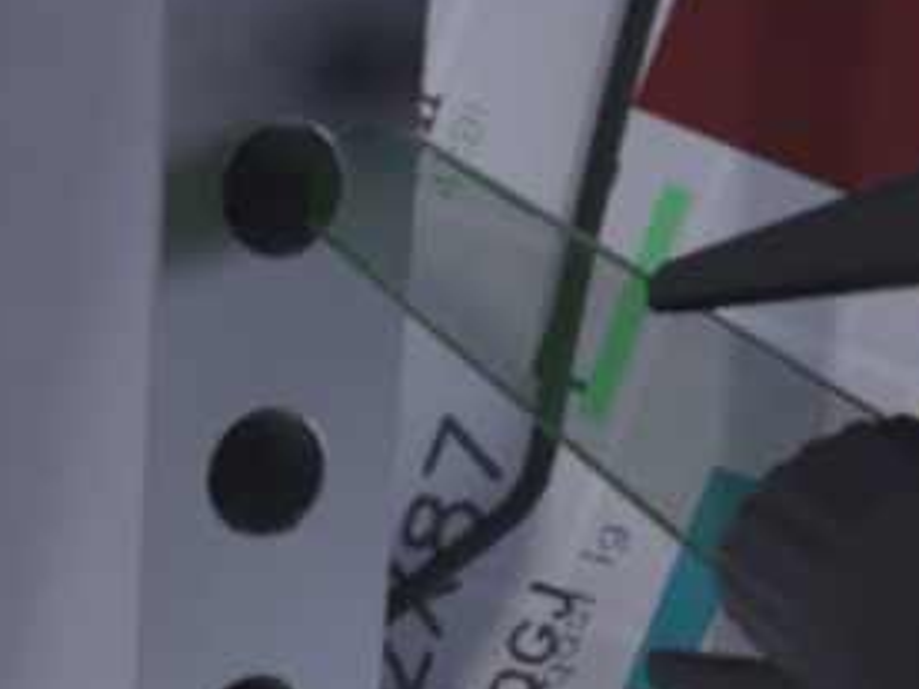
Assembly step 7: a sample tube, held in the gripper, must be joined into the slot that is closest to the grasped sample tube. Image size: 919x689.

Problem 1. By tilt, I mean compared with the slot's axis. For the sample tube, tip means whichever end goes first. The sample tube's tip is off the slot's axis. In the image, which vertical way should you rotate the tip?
Down

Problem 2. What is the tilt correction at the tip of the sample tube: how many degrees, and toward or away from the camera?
10° toward the camera

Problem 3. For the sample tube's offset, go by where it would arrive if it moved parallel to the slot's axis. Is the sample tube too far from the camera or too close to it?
Too far from the camera, by 3 mm.

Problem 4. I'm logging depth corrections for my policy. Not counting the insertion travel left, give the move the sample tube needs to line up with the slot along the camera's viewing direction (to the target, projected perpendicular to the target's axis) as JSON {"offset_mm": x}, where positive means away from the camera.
{"offset_mm": -3}

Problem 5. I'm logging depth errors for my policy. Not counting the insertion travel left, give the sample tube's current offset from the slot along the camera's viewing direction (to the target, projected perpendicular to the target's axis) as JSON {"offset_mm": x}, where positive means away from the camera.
{"offset_mm": 3}
